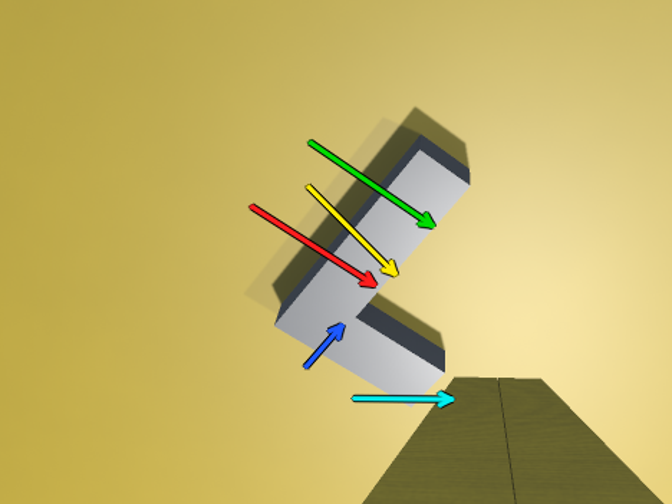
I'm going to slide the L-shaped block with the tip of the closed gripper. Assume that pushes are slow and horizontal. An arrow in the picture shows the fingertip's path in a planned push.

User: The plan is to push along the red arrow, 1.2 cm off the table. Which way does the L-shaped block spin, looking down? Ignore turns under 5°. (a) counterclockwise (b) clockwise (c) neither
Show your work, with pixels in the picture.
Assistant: The push goes from (252, 206) to (374, 284).
In the picture, it goes mostly right.
The center of mass is at (374, 283). Projected to the push's height, it's at (374, 288).
The push's line passes through the center of mass.
Pushing right, through the center of mass, slides it with almost no turn.
Answer: c
